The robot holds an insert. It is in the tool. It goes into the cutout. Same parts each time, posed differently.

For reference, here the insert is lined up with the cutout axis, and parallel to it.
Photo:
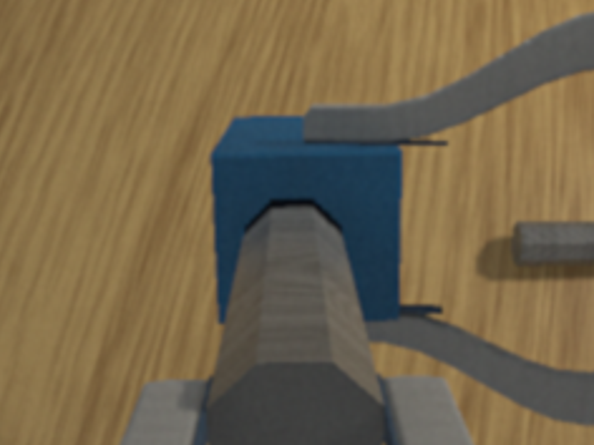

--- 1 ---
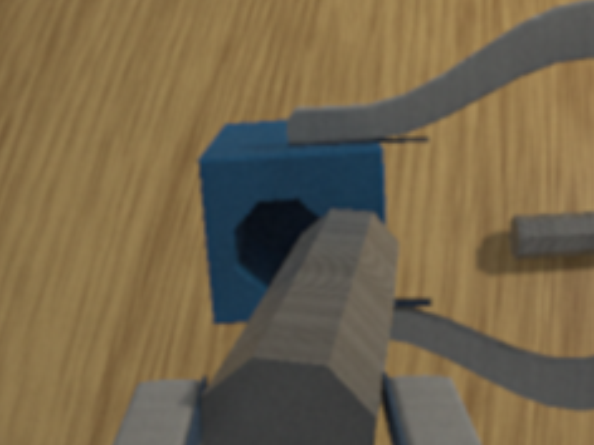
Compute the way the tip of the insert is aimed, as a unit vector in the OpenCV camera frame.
[0.20, -0.18, 0.96]

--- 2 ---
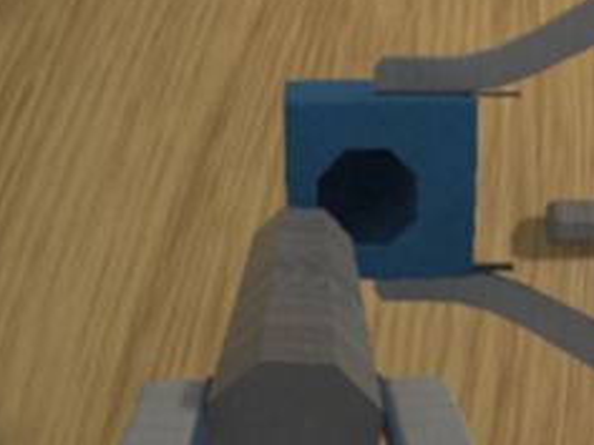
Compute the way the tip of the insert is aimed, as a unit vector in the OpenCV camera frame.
[0.05, -0.19, 0.98]

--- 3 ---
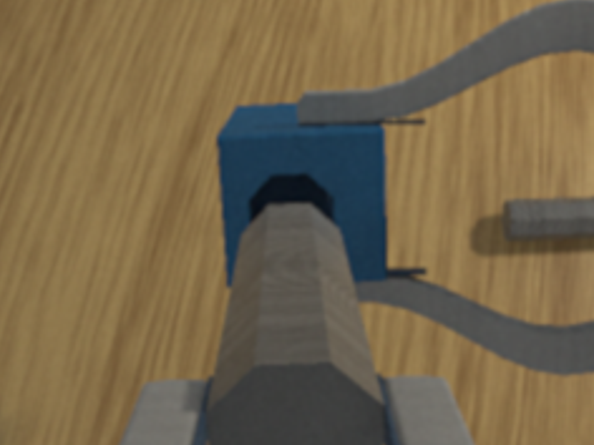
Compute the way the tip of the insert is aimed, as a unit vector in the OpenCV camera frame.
[0.02, -0.20, 0.98]

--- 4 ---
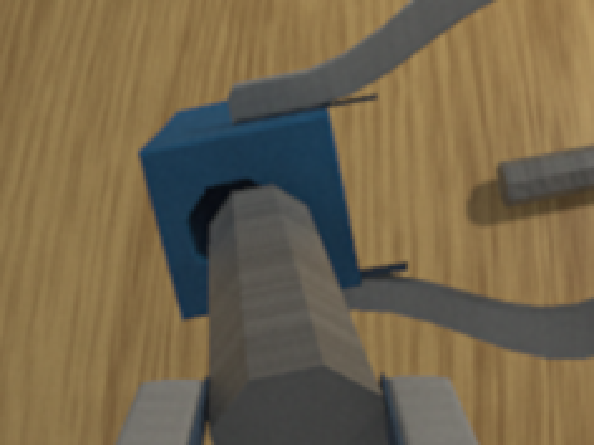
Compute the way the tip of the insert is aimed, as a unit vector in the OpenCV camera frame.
[-0.07, -0.26, 0.96]

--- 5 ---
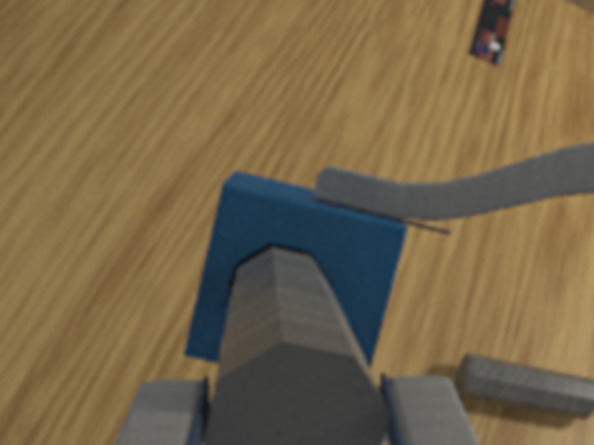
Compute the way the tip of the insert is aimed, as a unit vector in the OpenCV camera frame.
[-0.01, -0.04, 1.00]

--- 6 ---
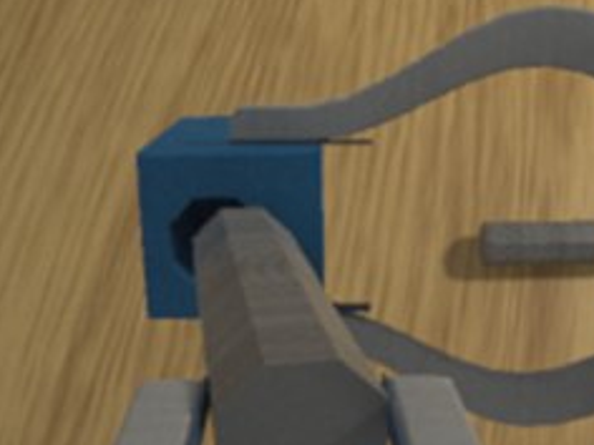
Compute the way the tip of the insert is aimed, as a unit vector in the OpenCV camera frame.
[-0.13, -0.19, 0.97]

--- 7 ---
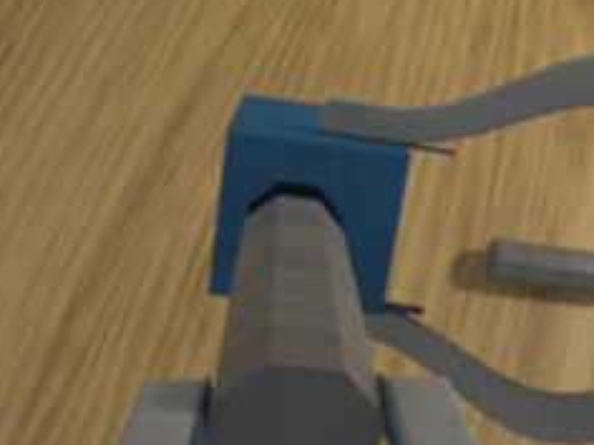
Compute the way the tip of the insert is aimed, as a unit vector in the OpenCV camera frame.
[0.02, -0.22, 0.97]
